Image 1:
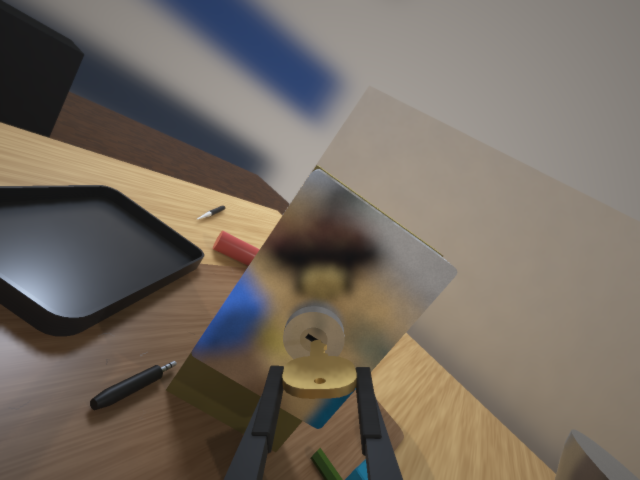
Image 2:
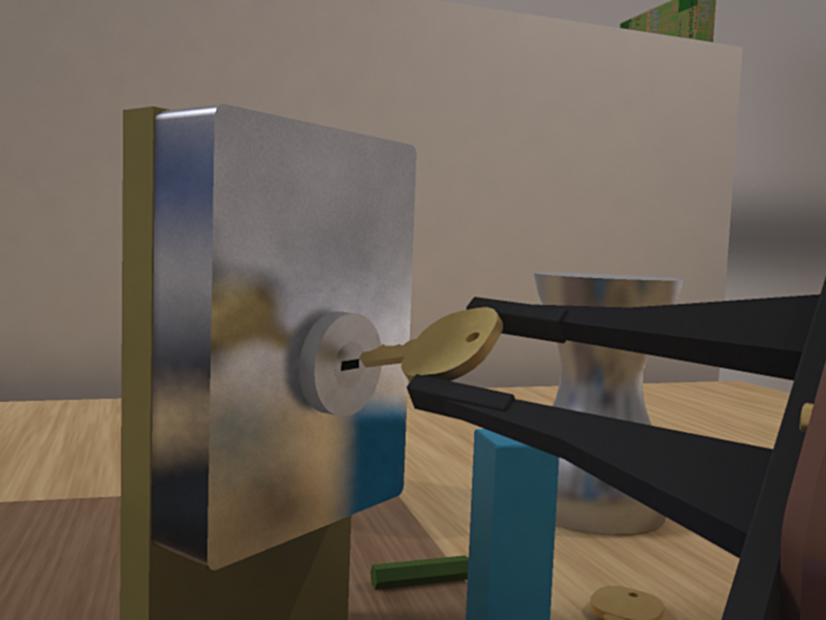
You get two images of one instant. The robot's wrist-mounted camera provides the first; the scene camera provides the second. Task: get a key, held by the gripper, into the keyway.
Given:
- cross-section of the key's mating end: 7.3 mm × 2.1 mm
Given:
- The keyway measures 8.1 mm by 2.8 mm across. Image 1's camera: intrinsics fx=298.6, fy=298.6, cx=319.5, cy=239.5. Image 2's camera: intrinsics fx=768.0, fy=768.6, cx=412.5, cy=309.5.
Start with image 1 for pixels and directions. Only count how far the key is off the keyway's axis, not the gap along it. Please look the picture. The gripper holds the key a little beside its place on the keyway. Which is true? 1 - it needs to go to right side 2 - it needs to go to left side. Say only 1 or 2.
2
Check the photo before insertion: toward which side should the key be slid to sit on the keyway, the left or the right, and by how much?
The left, 2.5 mm
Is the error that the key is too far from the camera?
No
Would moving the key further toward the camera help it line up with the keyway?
No
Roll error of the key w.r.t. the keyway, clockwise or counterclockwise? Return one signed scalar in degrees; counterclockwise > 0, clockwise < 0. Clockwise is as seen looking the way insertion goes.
35.7
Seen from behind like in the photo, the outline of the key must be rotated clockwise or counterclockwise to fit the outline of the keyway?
clockwise
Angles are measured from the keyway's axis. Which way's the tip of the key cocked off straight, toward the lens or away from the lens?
Away
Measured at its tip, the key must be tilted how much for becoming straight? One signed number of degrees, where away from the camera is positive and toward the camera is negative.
-13.9°
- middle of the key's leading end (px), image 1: [318, 341]
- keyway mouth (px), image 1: [313, 339]
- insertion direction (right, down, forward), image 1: [0.03, -0.25, 0.97]
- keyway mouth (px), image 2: [350, 364]
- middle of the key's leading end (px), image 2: [362, 357]
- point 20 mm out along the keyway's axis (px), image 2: [406, 373]
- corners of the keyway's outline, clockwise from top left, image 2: [340, 361], [359, 358], [359, 368], [340, 371]
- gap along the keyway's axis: 3.4 mm
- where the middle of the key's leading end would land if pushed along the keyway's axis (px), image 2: [353, 355]
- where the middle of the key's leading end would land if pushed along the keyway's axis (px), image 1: [318, 337]
